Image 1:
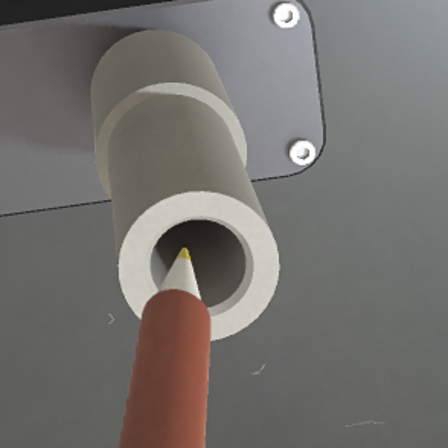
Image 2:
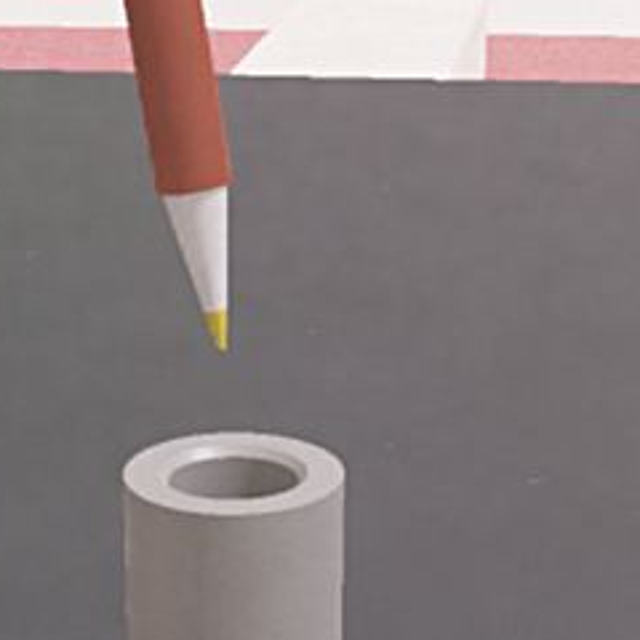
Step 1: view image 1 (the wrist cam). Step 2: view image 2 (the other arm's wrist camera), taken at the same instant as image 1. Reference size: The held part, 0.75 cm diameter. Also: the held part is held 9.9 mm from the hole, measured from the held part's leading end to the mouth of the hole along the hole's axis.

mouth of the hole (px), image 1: (198, 267)
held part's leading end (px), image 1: (184, 250)
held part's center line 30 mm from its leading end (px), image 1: (167, 399)
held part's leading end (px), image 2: (221, 348)
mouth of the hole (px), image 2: (233, 471)
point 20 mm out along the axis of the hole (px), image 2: (232, 272)
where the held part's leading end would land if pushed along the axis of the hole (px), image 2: (222, 442)
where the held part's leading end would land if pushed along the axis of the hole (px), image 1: (176, 213)
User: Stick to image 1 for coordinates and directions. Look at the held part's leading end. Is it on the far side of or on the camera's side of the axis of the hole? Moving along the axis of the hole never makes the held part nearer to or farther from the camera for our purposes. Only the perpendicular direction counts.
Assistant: camera's side
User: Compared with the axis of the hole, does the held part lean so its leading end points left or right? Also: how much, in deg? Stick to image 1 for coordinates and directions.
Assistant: right, 9°
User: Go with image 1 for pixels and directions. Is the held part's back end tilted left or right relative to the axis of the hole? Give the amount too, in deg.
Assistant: left, 9°
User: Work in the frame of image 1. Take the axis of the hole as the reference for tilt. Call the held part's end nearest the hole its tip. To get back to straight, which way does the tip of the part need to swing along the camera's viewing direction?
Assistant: Toward the camera
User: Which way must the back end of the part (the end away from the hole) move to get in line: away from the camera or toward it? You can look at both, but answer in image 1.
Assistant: Away from the camera
